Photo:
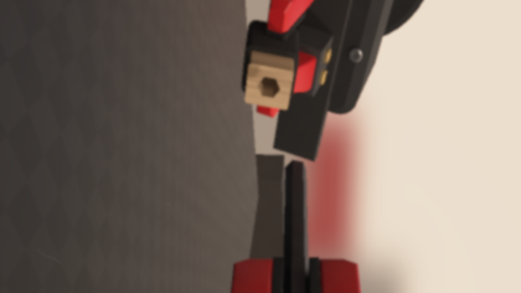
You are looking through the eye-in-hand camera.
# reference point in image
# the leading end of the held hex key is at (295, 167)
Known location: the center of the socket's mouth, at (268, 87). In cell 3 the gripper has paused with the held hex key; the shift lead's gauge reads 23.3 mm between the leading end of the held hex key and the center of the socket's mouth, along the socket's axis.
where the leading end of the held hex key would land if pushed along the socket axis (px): (295, 118)
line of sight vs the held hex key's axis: 34°
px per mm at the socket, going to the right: 3.9
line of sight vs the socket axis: 26°
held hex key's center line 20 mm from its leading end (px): (295, 220)
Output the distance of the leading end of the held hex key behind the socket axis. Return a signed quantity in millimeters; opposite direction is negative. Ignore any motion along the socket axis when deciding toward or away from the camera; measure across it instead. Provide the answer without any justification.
+8.1
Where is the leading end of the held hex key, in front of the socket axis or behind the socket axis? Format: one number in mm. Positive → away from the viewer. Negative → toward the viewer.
+8.1
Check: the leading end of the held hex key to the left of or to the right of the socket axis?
right
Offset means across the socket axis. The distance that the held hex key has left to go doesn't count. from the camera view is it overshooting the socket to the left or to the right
to the right
